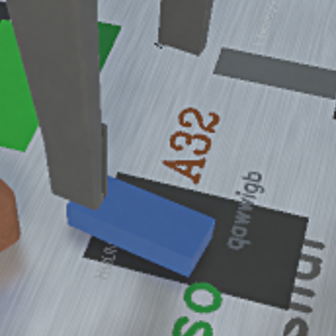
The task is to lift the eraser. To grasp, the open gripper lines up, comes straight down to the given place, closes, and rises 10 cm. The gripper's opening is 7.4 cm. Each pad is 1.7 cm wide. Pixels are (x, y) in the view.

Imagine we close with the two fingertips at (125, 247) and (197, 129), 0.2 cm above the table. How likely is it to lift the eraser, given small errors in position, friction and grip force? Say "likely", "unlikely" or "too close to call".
too close to call
